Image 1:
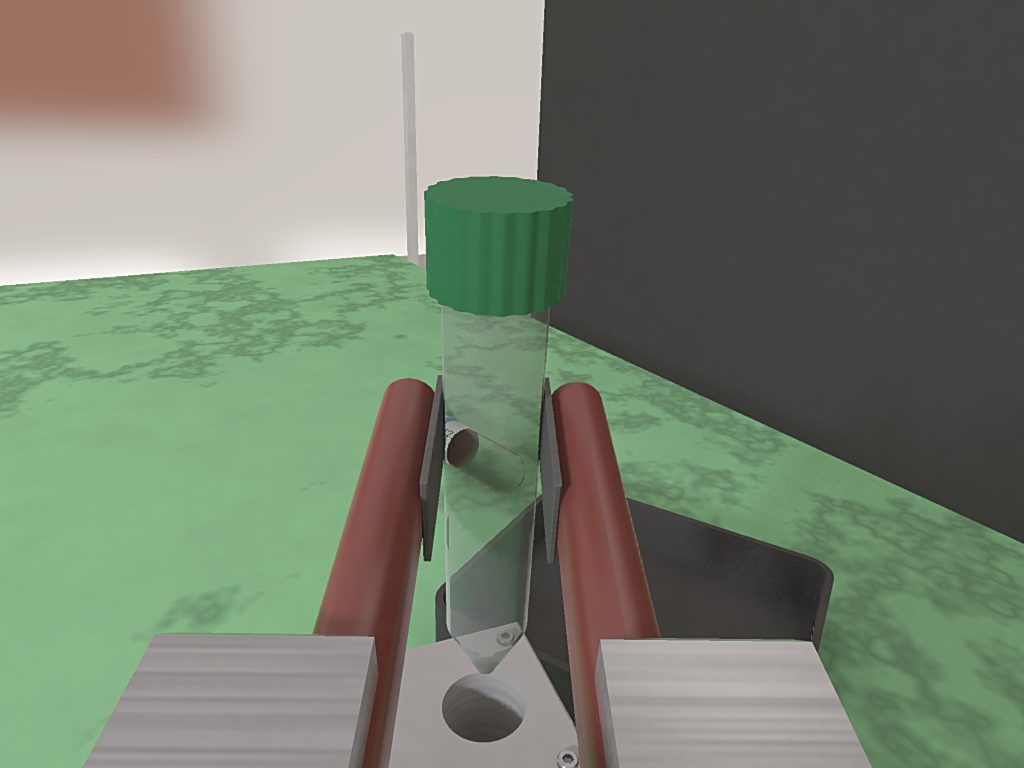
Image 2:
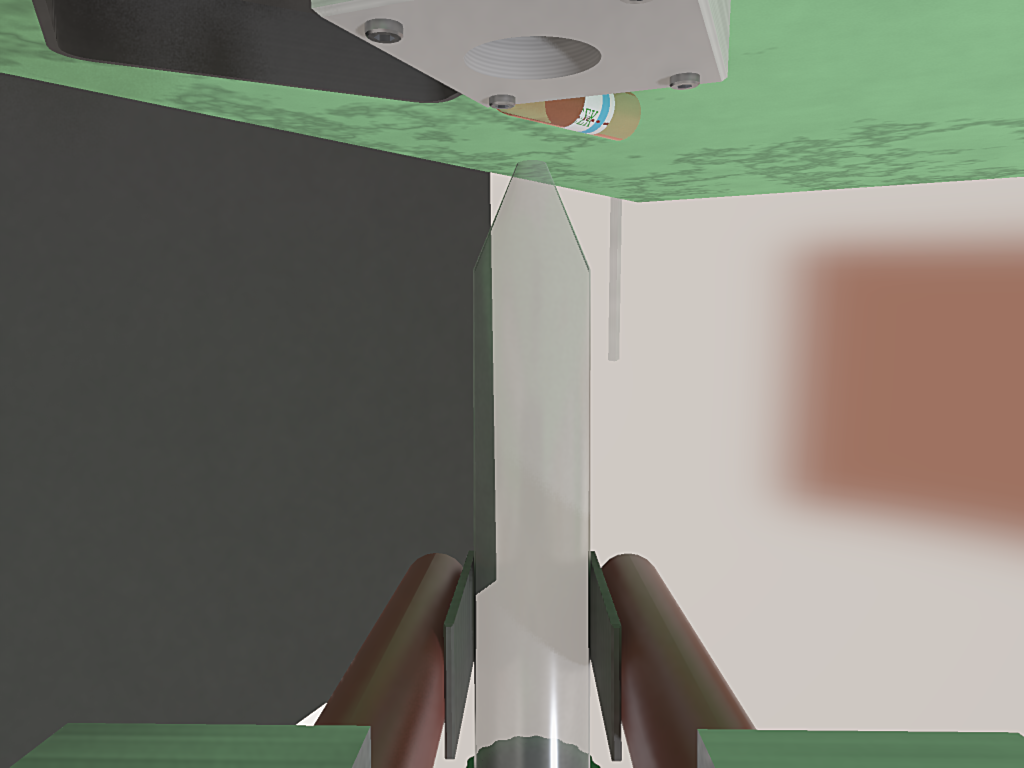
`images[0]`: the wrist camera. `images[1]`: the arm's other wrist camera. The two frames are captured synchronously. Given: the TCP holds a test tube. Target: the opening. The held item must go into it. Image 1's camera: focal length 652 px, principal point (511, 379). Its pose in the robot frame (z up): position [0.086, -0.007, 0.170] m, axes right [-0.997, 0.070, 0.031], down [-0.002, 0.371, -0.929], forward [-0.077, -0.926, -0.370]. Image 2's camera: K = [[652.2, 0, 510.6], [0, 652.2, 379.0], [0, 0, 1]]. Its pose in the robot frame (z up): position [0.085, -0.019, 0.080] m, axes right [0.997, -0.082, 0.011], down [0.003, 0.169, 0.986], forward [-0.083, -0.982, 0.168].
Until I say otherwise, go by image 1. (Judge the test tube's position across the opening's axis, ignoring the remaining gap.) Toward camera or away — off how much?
2.4 mm toward the camera.

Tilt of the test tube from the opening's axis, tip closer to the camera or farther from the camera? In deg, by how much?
Farther, 8.1°

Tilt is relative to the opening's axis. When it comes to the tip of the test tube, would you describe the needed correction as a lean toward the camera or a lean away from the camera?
Toward

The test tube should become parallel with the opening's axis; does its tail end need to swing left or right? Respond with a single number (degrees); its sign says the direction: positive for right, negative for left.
-0.3

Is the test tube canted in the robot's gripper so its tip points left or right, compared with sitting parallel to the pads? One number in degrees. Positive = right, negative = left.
-0.3
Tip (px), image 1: (485, 665)
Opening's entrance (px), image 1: (484, 705)
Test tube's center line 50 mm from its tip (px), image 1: (491, 469)
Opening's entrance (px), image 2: (532, 60)
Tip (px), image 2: (531, 164)
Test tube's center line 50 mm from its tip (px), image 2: (531, 541)
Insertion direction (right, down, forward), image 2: [-0.01, -0.99, -0.17]
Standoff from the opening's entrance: 13.6 mm
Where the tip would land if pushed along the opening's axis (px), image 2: (530, 54)
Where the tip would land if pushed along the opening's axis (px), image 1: (484, 714)

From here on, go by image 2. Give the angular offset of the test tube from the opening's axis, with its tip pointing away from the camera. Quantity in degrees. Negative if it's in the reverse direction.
8.1

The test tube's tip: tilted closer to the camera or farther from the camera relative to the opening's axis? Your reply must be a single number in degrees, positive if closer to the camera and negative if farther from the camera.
-8.1

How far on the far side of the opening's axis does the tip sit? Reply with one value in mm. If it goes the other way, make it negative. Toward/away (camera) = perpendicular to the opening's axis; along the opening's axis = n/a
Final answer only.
-2.4
